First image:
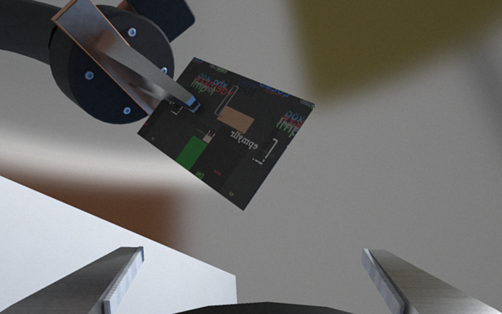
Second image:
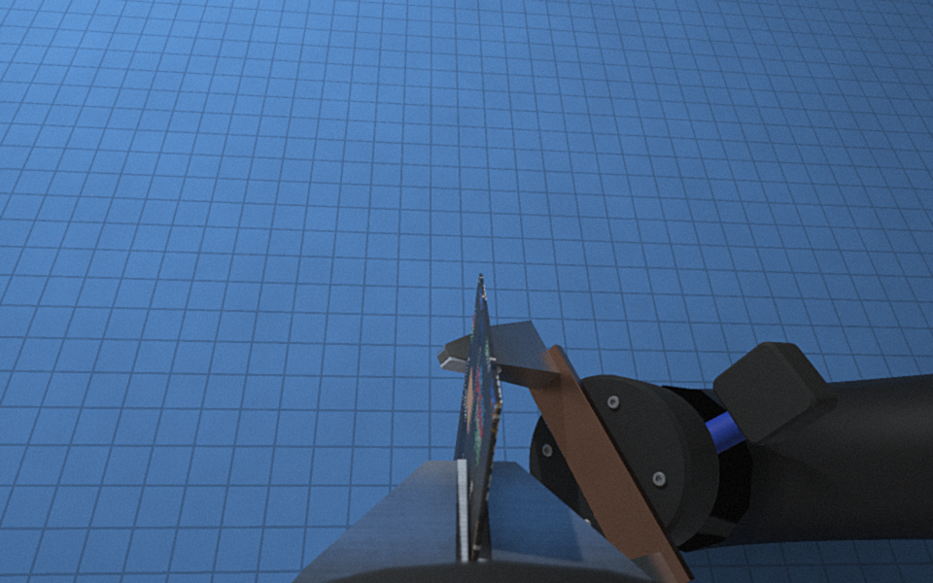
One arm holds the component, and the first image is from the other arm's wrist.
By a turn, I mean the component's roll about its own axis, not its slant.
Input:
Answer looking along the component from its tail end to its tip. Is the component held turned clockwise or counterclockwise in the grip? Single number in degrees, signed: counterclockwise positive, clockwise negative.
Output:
-7
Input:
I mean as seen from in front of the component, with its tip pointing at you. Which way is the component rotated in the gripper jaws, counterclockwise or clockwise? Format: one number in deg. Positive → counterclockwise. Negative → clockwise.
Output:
7
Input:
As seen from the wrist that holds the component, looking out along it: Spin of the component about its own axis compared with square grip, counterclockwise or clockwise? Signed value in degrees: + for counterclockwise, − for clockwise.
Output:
-7
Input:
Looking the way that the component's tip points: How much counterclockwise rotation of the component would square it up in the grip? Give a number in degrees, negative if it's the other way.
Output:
7
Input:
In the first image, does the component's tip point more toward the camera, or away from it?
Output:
toward
